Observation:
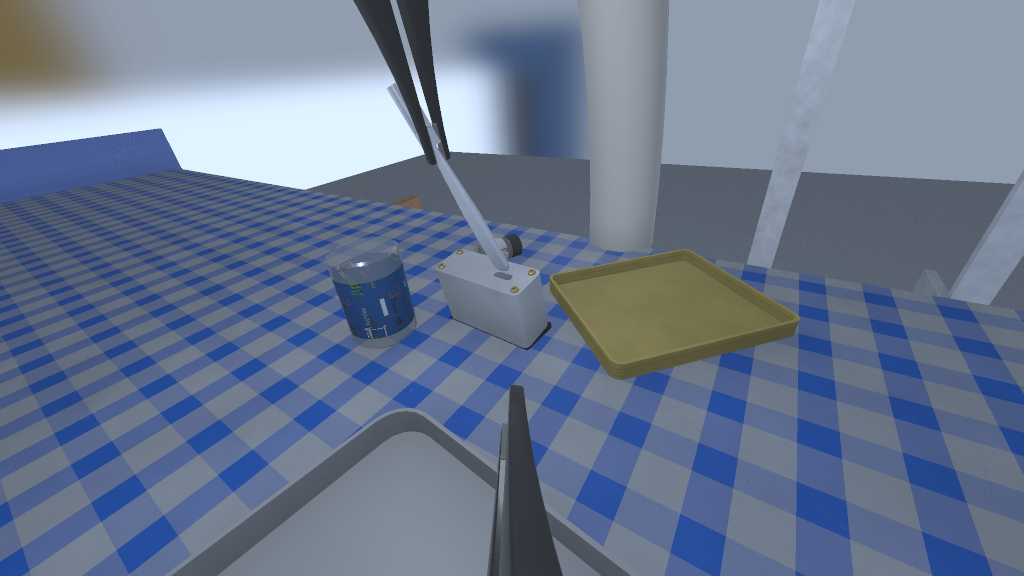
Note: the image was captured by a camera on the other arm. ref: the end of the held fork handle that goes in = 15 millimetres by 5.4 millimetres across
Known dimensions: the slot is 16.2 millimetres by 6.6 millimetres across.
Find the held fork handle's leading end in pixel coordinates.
[504, 269]

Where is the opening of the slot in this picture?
[503, 275]

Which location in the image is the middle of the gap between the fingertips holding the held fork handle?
[439, 161]

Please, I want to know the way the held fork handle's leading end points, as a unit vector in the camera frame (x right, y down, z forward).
[0.44, 0.74, 0.50]

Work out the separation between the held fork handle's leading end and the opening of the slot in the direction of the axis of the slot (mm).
5.2

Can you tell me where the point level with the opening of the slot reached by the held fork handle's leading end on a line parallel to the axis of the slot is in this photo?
[505, 275]

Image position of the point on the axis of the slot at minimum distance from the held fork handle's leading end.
[502, 270]

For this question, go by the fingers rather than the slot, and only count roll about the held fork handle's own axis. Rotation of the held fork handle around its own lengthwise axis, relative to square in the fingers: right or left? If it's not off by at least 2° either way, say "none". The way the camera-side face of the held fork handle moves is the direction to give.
right

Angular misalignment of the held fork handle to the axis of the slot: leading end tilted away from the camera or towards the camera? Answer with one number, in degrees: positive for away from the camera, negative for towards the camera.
-6

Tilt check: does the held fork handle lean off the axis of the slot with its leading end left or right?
right

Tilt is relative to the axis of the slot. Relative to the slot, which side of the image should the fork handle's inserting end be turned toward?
Left

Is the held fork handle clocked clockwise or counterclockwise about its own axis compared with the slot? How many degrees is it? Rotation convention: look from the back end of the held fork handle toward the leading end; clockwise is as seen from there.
3° clockwise
